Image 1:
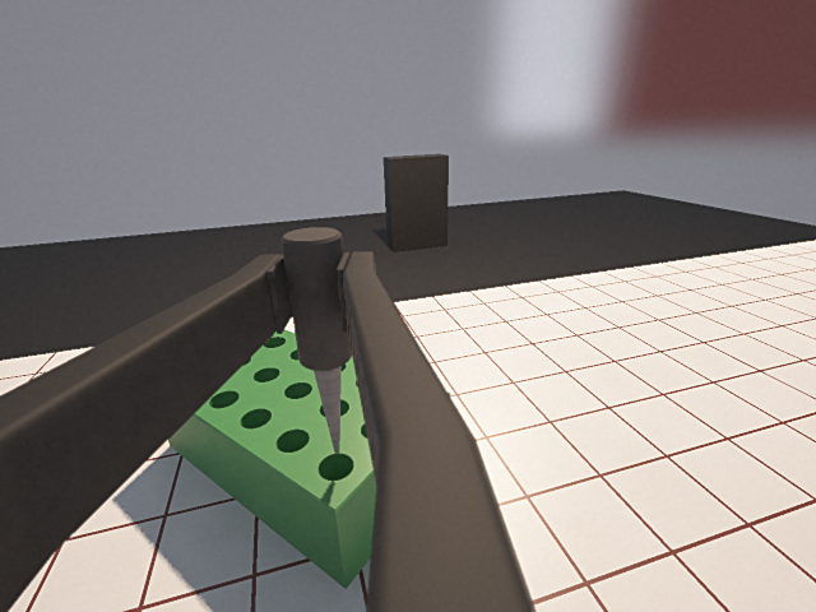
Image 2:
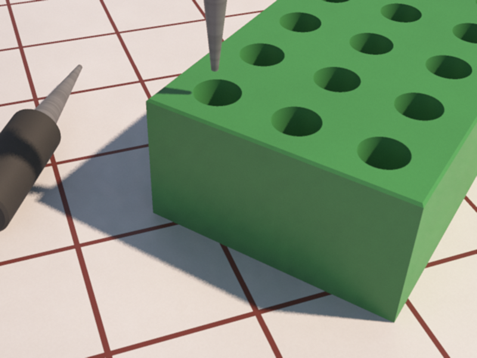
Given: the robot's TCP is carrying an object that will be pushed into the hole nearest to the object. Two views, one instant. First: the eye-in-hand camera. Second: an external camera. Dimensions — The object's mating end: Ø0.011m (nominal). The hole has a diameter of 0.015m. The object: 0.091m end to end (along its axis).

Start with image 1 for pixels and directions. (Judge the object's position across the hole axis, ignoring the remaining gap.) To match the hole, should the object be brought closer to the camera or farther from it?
Farther

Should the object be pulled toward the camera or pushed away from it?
pushed

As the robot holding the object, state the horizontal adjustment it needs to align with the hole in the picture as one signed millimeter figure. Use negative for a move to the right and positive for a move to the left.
+1.2 mm

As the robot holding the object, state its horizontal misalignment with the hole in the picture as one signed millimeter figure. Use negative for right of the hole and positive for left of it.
-1.2 mm
